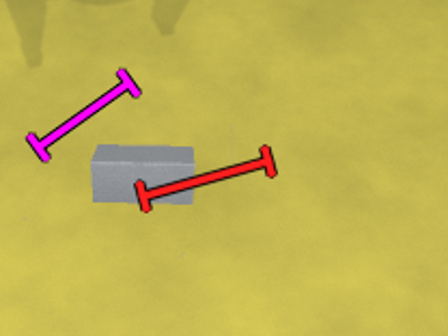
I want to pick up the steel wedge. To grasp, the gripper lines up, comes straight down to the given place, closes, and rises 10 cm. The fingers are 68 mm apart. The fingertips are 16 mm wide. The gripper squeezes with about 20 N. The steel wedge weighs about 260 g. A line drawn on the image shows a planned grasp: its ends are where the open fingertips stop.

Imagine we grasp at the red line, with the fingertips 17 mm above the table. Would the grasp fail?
Yes.
